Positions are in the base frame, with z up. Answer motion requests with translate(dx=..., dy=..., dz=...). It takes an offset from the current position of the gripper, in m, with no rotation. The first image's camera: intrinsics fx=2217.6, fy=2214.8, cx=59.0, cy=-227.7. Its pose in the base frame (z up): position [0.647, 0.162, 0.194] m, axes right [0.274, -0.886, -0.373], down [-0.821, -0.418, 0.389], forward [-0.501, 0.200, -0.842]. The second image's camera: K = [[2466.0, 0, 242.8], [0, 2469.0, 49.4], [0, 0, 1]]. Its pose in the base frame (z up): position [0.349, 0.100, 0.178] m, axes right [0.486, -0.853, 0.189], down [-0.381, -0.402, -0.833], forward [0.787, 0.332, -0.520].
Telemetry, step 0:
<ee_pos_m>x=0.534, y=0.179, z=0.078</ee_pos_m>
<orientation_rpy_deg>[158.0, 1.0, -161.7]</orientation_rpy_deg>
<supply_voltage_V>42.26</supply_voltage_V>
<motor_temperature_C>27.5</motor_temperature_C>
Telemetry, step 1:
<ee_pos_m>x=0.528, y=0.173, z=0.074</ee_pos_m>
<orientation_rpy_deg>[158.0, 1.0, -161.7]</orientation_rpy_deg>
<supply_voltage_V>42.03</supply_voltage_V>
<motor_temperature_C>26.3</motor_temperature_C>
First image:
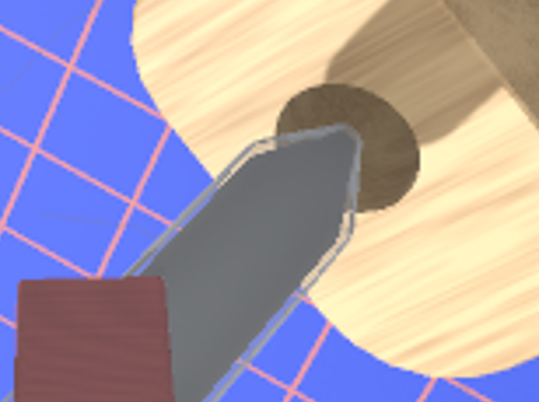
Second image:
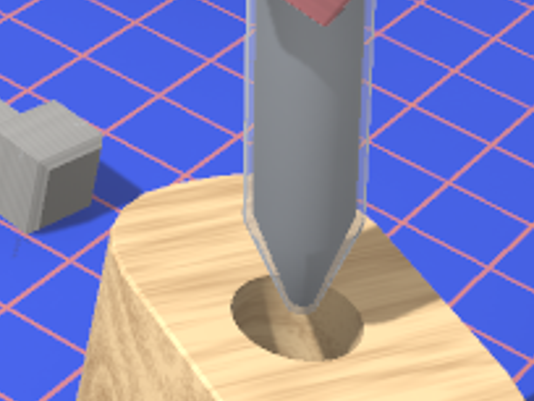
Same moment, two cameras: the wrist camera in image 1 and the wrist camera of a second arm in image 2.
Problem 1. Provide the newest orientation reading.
[158.0, 1.0, -161.7]
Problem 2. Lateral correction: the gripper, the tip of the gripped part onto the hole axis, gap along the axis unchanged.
translate(dx=-0.001, dy=0.000, dz=0.000)
